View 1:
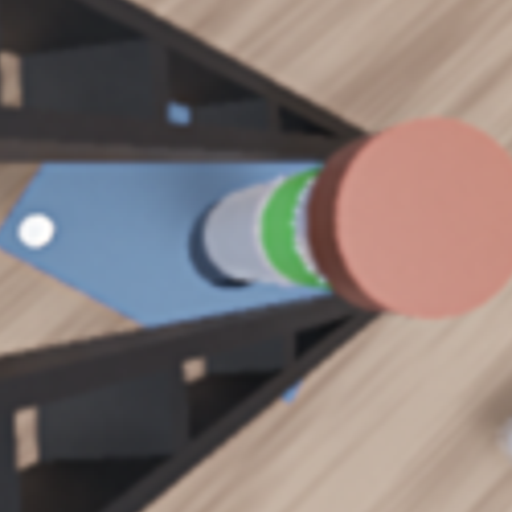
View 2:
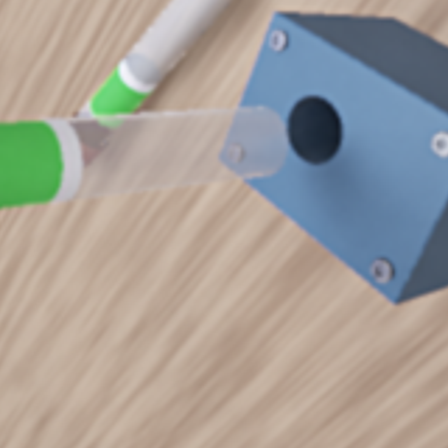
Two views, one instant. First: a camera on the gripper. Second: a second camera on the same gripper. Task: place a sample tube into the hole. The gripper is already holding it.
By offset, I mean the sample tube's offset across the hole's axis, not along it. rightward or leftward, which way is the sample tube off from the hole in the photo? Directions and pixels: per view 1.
rightward

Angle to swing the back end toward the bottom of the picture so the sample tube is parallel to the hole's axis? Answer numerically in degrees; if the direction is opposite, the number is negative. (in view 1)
0

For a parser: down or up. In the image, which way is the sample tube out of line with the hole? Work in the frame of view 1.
up

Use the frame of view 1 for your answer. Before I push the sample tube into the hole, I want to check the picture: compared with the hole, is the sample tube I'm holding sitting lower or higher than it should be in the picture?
higher

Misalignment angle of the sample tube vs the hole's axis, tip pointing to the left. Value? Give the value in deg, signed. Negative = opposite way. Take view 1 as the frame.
+4

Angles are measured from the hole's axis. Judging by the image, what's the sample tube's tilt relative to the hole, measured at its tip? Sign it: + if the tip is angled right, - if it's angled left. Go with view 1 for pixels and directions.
-4°
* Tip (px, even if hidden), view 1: (250,234)
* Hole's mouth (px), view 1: (234,244)
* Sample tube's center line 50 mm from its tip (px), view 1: (308,229)
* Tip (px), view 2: (266,140)
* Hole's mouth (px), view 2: (313,129)
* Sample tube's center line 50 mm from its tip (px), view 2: (76,158)
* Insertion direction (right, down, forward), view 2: [0.77, -0.01, 0.64]
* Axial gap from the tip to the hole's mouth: 15 mm
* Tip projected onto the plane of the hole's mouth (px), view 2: (309,136)
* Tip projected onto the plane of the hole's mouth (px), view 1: (242,235)
